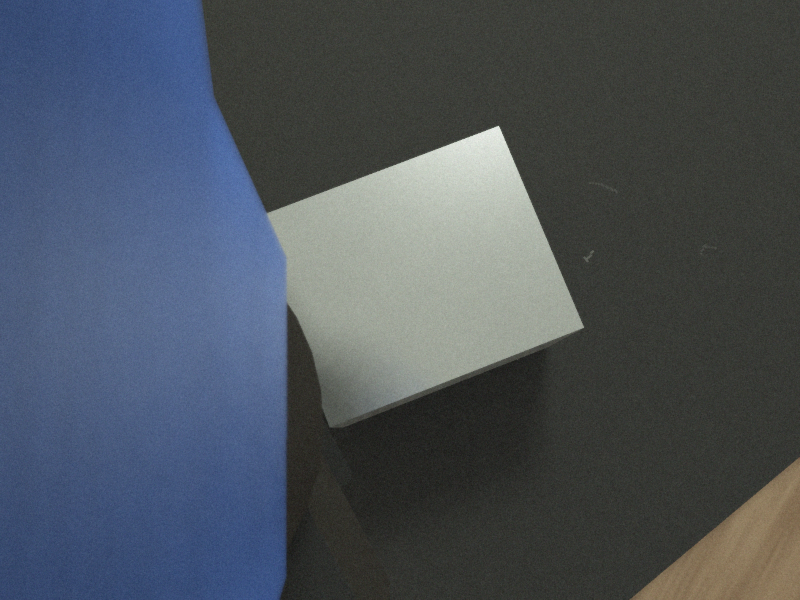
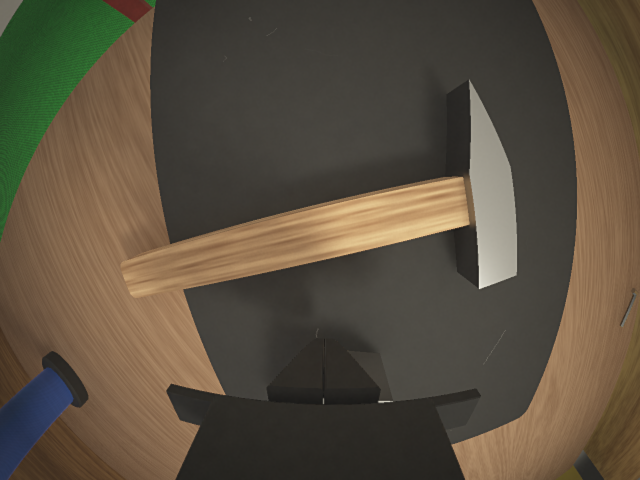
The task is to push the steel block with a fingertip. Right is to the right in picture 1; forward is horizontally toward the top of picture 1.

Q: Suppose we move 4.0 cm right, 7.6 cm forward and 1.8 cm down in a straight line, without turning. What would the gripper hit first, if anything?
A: The steel block
